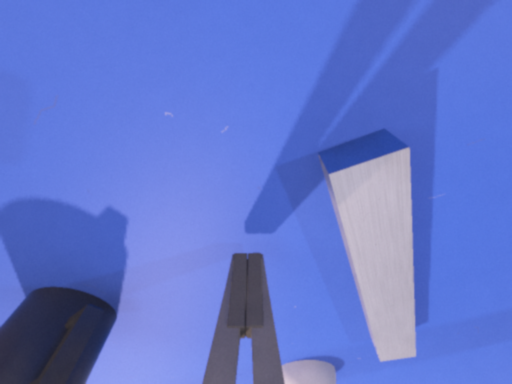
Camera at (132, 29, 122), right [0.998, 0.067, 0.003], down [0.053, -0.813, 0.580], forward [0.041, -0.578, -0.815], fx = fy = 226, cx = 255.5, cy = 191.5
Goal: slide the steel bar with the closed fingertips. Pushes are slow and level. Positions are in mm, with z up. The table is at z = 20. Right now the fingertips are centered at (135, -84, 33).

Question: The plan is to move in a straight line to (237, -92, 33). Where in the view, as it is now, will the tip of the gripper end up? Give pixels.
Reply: (404, 272)

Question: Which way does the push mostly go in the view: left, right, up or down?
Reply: right

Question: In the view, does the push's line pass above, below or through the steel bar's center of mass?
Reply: Above it

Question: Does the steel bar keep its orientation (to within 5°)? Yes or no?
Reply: No

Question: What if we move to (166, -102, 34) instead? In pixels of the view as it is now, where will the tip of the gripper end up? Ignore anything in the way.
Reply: (293, 278)

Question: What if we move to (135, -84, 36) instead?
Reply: (247, 262)

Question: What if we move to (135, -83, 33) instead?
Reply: (248, 257)
